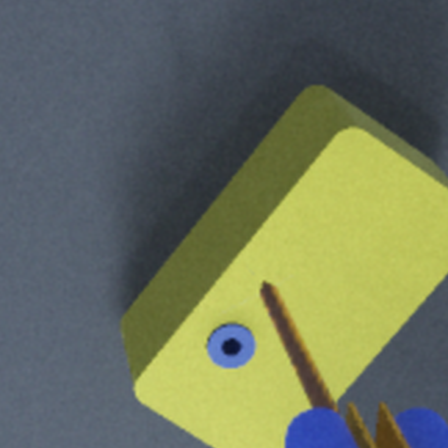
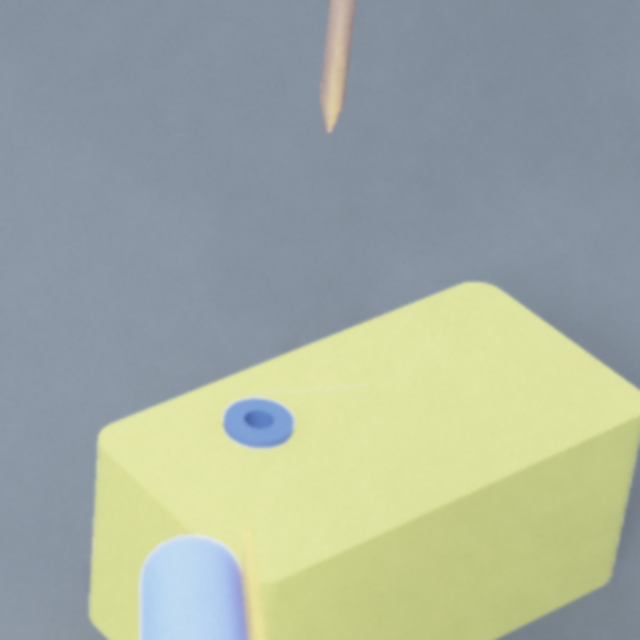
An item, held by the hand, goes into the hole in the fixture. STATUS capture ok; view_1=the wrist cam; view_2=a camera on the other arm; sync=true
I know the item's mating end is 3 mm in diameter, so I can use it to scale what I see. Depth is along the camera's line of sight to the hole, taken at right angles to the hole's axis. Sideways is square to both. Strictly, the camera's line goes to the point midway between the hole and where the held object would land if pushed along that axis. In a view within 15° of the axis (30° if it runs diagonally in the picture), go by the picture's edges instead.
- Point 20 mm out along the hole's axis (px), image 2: (272, 283)
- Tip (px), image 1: (263, 282)
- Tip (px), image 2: (328, 131)
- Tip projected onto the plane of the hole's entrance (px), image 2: (309, 310)
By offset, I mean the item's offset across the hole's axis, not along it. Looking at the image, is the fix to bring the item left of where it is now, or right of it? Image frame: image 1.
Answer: The fix is to bring it left.
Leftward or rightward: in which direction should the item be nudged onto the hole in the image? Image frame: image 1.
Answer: Leftward
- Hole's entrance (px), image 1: (231, 347)
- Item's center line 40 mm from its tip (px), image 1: (320, 399)
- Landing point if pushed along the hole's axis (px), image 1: (234, 221)
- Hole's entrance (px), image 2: (258, 419)
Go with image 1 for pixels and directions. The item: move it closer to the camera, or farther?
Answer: Farther
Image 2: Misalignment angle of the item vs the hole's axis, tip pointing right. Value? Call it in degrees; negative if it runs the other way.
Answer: 0
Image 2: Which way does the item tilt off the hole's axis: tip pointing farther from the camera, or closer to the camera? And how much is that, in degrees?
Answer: 0°
